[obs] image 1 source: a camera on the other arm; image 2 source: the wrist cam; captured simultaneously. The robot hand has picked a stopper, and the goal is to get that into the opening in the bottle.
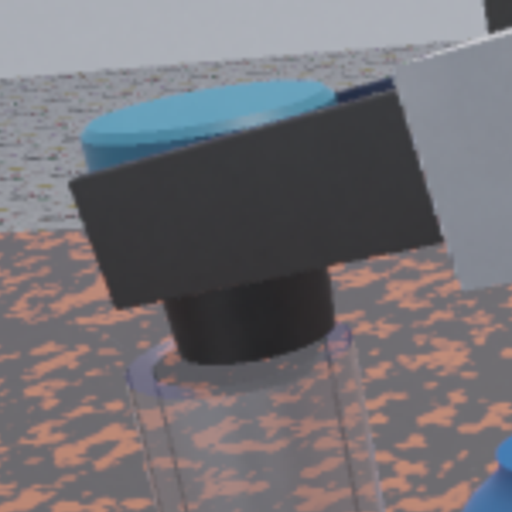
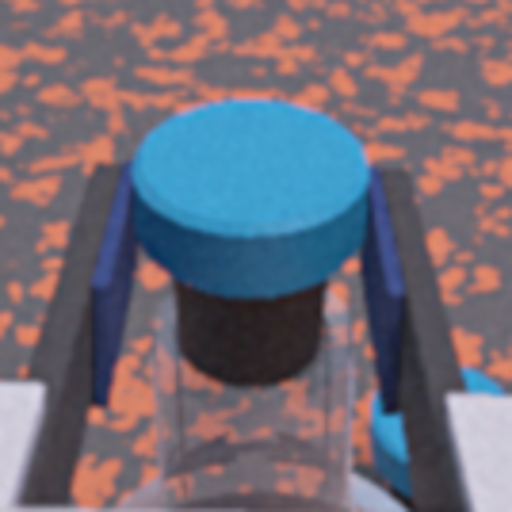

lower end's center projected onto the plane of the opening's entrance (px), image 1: [261, 356]
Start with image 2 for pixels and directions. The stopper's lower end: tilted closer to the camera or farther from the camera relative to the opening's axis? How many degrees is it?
2° closer
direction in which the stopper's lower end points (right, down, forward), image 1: [0.13, 0.93, 0.34]
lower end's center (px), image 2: [250, 336]
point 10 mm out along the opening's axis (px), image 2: [251, 271]
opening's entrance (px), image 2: [252, 332]
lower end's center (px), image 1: [257, 336]
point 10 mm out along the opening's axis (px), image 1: [223, 272]
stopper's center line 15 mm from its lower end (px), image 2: [250, 238]
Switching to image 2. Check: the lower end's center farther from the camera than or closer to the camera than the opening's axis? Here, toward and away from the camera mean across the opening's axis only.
closer
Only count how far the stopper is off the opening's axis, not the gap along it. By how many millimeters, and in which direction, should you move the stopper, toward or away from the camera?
3.2 mm away from the camera
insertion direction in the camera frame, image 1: [0.12, 0.92, 0.37]
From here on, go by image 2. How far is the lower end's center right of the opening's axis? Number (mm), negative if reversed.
-0.3
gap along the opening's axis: 2.4 mm
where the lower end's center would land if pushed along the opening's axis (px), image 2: [250, 350]
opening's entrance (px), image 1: [240, 354]
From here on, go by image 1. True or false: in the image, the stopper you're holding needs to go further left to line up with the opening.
True
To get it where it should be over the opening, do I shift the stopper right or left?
left
